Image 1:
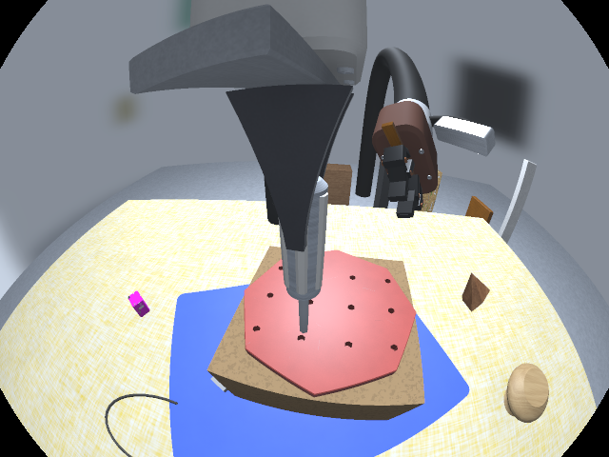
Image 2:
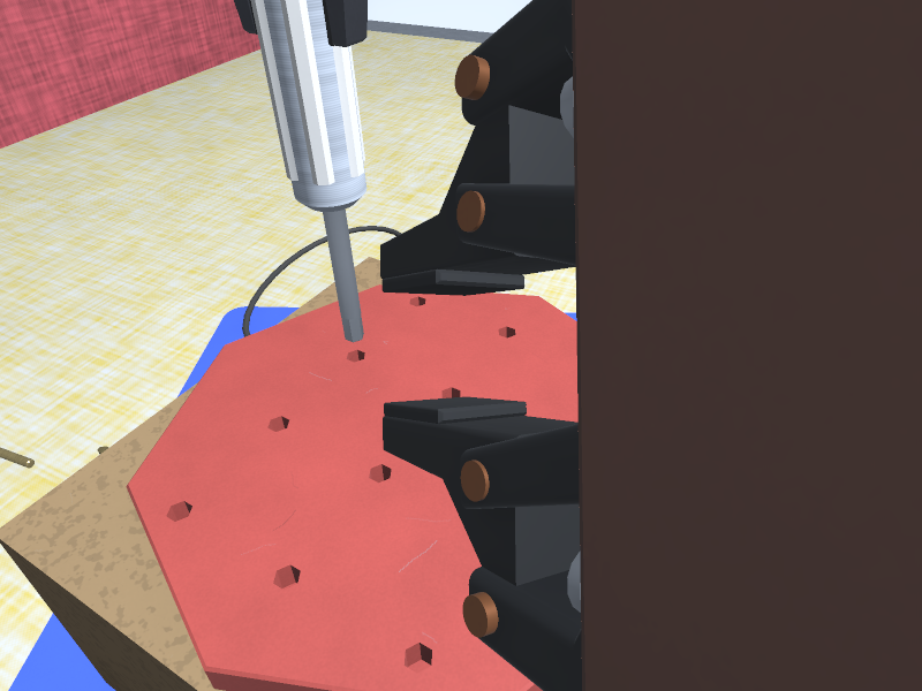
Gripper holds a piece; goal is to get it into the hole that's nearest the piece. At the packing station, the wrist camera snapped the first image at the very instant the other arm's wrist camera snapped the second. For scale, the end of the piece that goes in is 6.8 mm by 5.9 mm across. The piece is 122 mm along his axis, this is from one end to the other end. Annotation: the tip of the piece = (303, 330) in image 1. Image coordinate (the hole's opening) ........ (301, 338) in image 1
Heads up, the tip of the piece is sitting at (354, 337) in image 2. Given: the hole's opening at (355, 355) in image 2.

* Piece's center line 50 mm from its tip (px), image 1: (303, 291)
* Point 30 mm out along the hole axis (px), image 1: (300, 319)
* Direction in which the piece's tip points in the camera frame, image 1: [0.00, 0.83, 0.55]
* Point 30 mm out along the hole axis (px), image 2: (345, 285)
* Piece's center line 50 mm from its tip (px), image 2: (332, 203)
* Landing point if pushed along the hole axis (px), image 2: (358, 360)
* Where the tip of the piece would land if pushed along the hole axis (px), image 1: (303, 336)

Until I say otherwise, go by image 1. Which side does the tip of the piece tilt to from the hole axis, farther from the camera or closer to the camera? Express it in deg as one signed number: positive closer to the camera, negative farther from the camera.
-1

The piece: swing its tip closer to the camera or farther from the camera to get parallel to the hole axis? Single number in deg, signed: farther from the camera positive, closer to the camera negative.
-1

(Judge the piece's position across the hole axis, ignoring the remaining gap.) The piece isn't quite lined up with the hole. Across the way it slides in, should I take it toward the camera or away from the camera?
toward

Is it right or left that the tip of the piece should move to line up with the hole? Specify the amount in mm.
Left, 2 mm

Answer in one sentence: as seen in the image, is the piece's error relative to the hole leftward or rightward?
Its error is rightward.

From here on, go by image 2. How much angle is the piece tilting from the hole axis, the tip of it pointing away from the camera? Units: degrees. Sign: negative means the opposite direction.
-1
